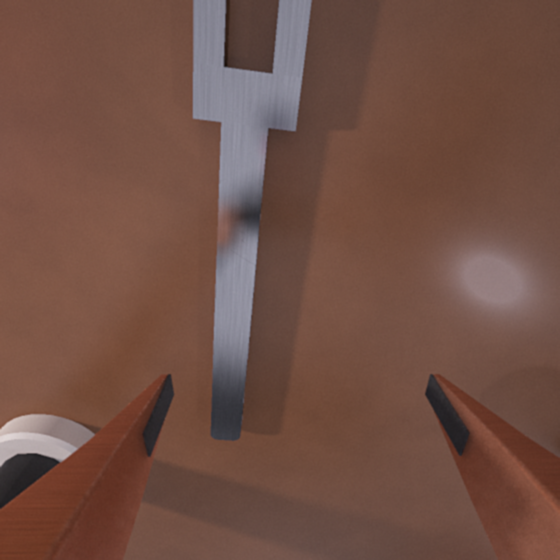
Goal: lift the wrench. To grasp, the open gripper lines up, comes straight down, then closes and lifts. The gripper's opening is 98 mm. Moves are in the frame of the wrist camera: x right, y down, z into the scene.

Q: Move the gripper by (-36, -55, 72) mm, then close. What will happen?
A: It's held firmly, and lifts cleanly.

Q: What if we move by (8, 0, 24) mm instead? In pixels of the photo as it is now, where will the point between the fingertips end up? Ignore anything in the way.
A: (315, 367)

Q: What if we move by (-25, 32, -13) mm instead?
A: (230, 489)

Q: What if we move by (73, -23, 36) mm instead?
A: (444, 314)

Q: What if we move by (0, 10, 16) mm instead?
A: (298, 394)

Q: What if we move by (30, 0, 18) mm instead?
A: (365, 371)

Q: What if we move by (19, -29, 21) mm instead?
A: (340, 304)

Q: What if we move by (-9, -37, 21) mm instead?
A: (277, 287)
